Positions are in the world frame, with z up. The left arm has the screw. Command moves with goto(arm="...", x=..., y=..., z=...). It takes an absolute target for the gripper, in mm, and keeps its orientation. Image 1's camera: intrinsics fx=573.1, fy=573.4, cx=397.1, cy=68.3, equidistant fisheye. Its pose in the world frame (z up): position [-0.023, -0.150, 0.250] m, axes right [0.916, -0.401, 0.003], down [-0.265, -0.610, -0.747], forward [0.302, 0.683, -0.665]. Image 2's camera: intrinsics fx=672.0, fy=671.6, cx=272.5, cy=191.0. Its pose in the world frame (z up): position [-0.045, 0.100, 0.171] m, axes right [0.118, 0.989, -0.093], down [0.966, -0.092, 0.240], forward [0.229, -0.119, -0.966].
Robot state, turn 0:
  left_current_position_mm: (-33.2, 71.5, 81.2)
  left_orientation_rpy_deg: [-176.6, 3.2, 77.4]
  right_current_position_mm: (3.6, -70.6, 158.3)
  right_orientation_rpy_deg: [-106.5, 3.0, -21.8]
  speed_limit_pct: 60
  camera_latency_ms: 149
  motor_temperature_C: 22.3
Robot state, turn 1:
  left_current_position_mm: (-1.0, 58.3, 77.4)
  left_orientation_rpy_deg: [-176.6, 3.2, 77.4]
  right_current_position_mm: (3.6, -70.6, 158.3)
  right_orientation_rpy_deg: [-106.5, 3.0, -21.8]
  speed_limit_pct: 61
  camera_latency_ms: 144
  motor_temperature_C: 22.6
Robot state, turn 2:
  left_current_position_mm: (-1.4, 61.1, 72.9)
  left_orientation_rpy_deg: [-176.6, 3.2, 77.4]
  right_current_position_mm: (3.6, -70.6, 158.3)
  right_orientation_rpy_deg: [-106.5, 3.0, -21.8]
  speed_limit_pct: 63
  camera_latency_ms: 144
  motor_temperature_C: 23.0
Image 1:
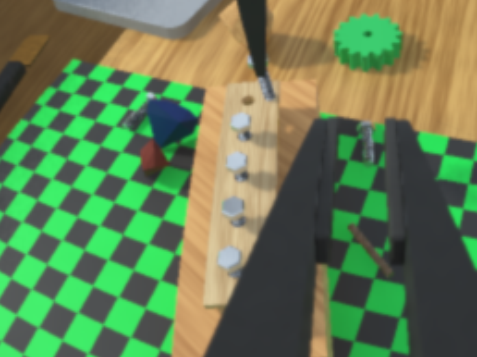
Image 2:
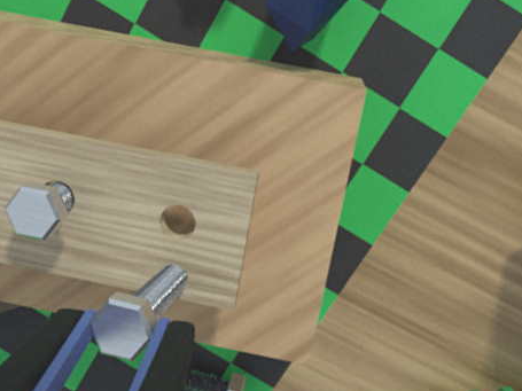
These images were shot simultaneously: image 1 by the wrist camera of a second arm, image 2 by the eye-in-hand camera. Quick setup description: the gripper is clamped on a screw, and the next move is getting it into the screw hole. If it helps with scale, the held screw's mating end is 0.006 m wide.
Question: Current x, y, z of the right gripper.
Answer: (3.6, -70.6, 158.3)
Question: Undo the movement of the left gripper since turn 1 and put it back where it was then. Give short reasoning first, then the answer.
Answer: Now at (-1.4, 61.1, 72.9)
Move by (0.4, -2.8, 4.5)
x: -1.4 + 0.4 = -1.0
y: 61.1 - 2.8 = 58.3
z: 72.9 + 4.5 = 77.4
Answer: goto(arm="left", x=-1.0, y=58.3, z=77.4)
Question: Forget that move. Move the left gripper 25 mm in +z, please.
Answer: goto(arm="left", x=-1.4, y=61.1, z=97.9)
